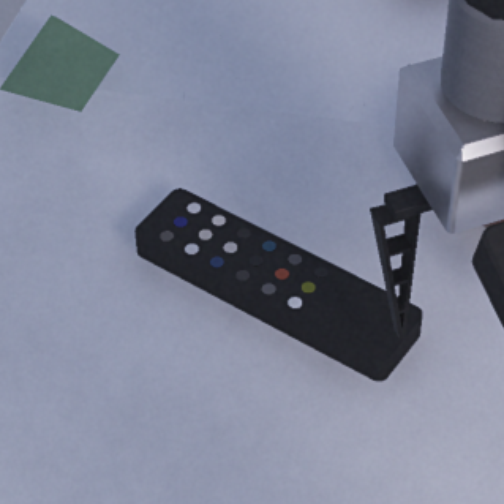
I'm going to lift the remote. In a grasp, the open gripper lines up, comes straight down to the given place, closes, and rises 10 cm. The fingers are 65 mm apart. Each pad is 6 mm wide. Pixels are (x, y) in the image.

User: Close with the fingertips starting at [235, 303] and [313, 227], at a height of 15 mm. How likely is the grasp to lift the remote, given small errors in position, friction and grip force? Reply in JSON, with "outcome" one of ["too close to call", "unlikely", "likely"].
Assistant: {"outcome": "too close to call"}
